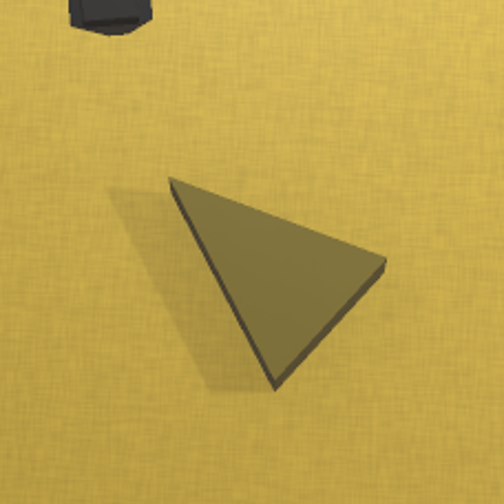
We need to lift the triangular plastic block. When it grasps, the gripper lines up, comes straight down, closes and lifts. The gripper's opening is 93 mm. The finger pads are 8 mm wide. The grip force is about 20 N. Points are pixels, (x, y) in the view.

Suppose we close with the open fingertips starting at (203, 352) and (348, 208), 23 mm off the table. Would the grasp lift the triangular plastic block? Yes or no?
Yes
